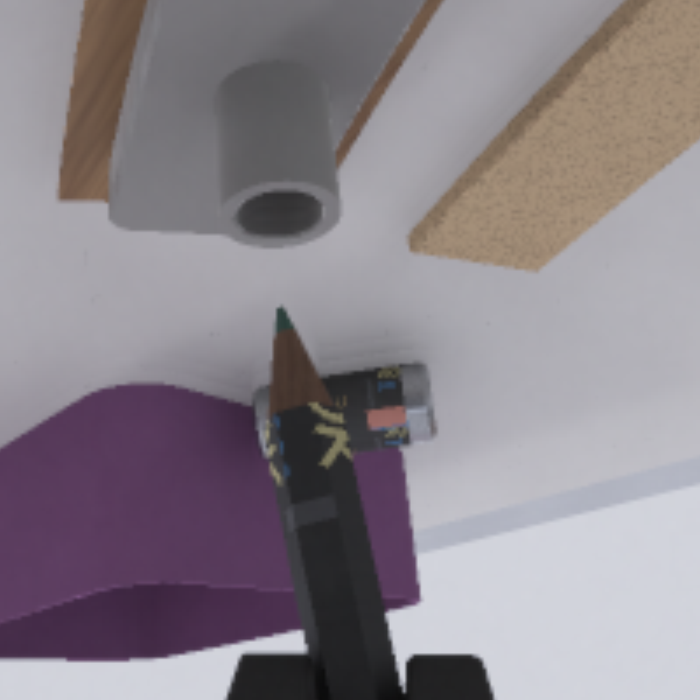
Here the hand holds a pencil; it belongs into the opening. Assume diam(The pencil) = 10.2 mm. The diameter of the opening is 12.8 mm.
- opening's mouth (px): (279, 216)
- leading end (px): (280, 308)
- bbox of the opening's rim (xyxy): [236, 192, 323, 239]
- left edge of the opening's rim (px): (236, 220)
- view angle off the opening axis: 56.9°
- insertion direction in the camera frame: [-0.12, -0.98, 0.18]
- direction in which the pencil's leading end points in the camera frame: [-0.21, -0.96, 0.18]
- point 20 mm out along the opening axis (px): (289, 337)
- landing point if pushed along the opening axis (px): (271, 188)
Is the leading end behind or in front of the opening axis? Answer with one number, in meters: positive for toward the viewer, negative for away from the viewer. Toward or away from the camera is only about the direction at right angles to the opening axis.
+0.0076
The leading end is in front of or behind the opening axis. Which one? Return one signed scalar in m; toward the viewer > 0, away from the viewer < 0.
+0.0076
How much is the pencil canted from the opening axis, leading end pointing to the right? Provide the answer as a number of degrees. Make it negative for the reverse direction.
-5.5
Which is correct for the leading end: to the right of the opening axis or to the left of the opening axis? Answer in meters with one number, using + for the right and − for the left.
-0.0009
